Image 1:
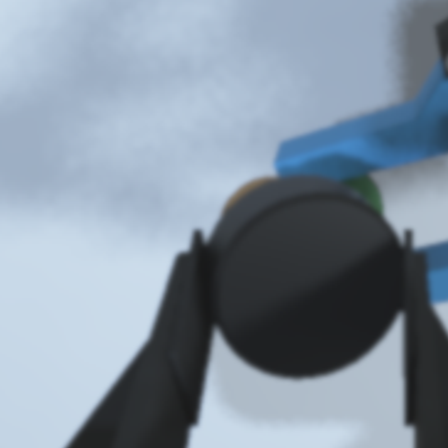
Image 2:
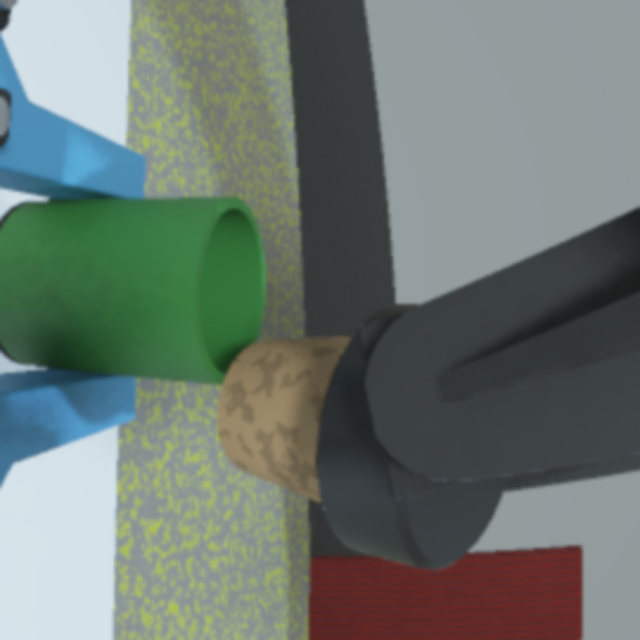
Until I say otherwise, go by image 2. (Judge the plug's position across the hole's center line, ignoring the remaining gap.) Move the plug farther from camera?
No
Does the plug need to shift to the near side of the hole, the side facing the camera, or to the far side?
near
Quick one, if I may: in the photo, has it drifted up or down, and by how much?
Down, 16.2 mm
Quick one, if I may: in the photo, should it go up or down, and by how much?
Up, 16.2 mm
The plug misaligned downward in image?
Yes
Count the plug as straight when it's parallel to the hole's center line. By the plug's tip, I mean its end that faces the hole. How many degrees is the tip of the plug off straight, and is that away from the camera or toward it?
21°, away from the camera
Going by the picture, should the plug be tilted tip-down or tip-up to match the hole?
tip-down
